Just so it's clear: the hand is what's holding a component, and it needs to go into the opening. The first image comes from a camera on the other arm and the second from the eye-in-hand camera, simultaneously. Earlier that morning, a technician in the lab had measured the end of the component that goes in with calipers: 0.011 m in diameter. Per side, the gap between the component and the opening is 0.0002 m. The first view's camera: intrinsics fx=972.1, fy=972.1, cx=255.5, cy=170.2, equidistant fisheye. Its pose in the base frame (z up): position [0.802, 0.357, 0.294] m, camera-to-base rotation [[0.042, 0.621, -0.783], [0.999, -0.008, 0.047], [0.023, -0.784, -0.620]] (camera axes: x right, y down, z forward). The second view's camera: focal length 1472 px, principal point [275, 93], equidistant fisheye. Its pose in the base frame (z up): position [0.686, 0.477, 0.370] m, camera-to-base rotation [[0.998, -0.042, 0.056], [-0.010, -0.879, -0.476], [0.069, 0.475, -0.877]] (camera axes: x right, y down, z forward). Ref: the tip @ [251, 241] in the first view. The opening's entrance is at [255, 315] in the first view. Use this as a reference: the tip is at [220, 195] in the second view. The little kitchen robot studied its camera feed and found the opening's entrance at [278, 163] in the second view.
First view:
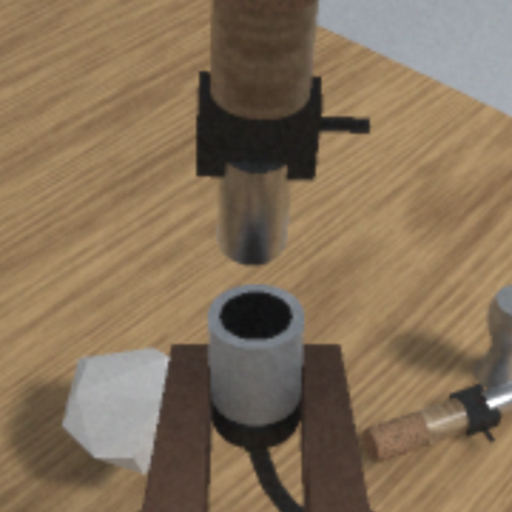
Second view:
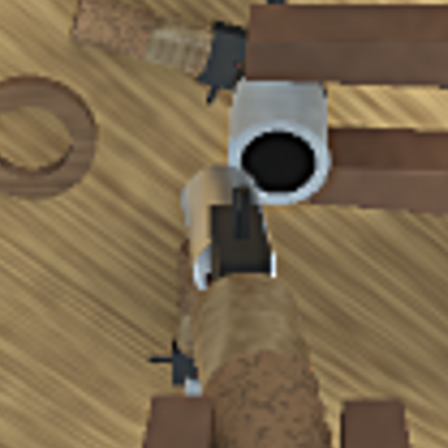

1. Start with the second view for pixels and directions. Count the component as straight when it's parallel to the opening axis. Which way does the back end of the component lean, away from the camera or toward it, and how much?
Toward the camera, 3 degrees.

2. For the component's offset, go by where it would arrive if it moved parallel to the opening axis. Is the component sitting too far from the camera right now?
Yes

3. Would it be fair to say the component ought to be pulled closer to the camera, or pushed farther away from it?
pulled

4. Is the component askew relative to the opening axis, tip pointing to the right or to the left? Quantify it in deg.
Left, 8°

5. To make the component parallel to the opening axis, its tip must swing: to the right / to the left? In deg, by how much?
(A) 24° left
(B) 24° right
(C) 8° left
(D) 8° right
D

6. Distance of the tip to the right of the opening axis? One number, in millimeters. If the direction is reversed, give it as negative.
-8

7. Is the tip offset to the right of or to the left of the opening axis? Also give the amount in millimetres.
Left, 8 mm
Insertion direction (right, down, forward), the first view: [0.00, 0.83, 0.56]
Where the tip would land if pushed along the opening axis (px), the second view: [222, 165]
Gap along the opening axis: 8 mm
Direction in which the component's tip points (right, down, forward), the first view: [-0.04, 0.74, 0.67]
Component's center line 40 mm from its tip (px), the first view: [263, 28]
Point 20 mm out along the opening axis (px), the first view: [255, 212]
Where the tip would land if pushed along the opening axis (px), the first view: [251, 281]

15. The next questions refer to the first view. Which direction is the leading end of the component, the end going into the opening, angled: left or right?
left

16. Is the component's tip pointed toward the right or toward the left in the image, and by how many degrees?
Toward the left, 2°
